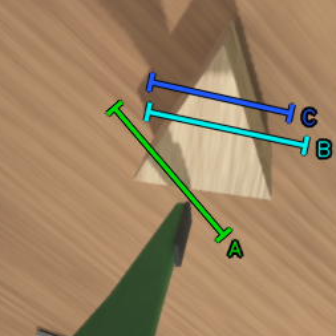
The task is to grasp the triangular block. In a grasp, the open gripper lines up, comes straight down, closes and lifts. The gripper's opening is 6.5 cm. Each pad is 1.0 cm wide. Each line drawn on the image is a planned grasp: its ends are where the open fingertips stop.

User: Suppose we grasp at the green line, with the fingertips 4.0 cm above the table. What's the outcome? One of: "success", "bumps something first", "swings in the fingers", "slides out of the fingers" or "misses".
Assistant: misses
